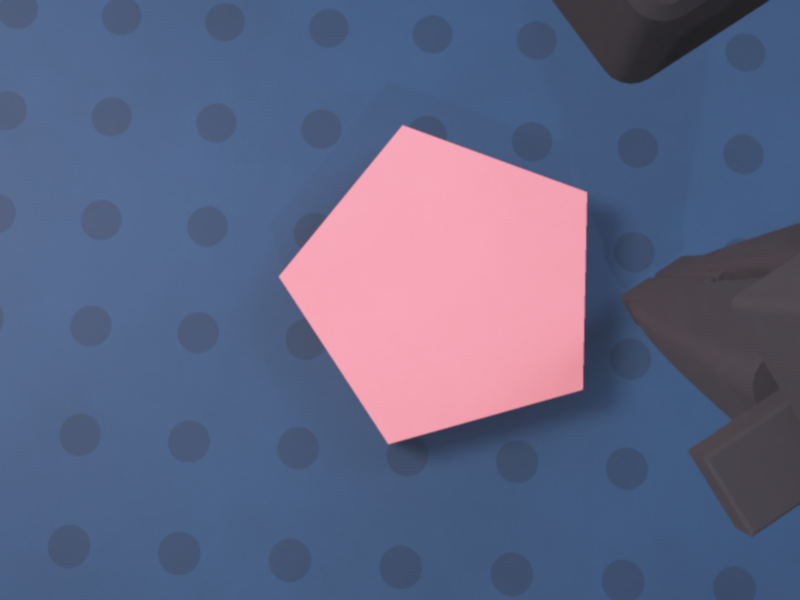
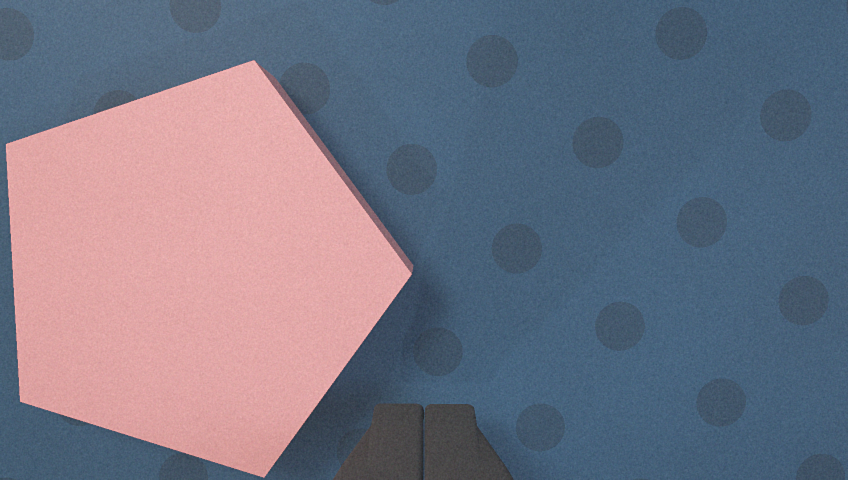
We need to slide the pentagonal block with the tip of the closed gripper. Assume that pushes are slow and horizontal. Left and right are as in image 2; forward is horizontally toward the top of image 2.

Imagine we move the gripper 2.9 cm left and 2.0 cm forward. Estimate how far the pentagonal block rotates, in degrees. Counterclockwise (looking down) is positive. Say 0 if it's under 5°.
0
